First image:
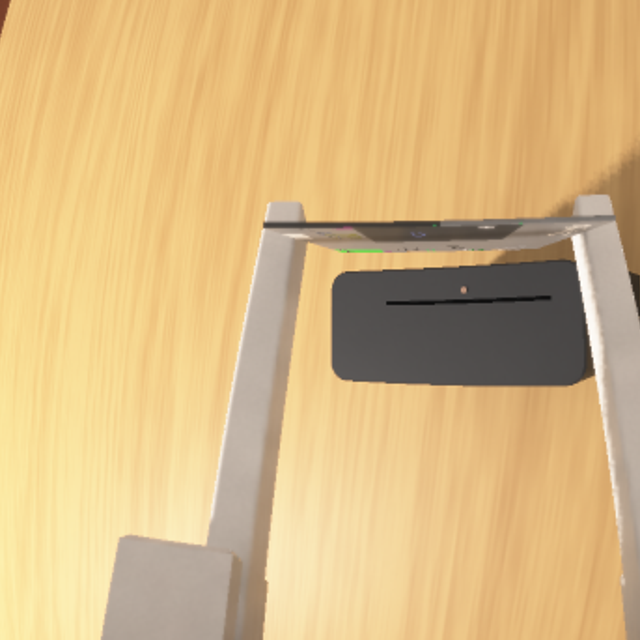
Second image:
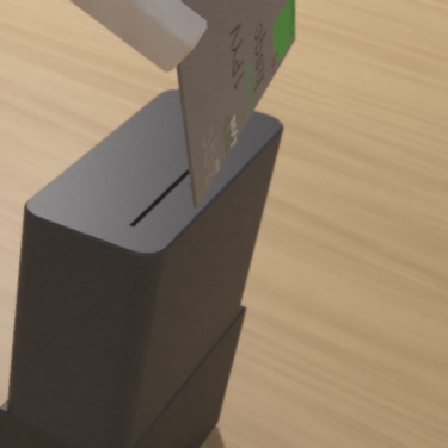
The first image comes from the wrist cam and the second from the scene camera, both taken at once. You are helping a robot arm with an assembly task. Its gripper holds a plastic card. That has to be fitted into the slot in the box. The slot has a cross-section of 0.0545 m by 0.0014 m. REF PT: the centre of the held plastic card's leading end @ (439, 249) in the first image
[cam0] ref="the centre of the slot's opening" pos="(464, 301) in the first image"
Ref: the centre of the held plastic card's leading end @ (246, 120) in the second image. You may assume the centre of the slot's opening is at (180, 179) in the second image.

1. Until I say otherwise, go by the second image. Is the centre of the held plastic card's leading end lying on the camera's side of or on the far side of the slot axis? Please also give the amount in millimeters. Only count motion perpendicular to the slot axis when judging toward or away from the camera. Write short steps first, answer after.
The second image: leading end at (246, 120), slot at (180, 179)
The first image: leading end at (439, 249), slot at (464, 301)
Let g be the gap along the axis, d the offset away from the second image's camera, and s the offset to the right in the second image
s ≈ 12.5 mm
In the second image it looks 15.4 mm out along the axis: 0.88 g + 0.48 d - 0.01 s = 15.4
In the first image it looks 7.7 mm out along the axis: 0.39 g + 0.85 d + 0.36 s = 7.7
Solving: g = 20.8 mm, d = -5.8 mm
Answer: 5.8 mm to the camera's side

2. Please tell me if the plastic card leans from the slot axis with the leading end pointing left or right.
right

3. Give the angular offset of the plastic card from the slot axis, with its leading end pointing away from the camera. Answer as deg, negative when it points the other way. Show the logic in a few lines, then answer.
If it were straight, the plastic card would be seen about 65° from end-on
It's seen about 43° from end-on
Its tail end leans 65 - 43 = 22° towards the camera, so its leading end points away from the camera
Answer: 22

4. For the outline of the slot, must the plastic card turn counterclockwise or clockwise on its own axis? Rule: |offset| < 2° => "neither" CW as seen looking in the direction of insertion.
neither
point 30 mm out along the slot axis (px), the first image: (419, 298)
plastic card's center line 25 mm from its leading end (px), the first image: (439, 245)
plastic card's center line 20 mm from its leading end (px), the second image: (242, 56)
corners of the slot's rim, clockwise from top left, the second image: (130, 223), (219, 139), (224, 140), (135, 225)
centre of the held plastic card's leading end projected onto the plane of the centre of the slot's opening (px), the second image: (229, 199)
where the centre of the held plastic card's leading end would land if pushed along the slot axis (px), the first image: (468, 256)
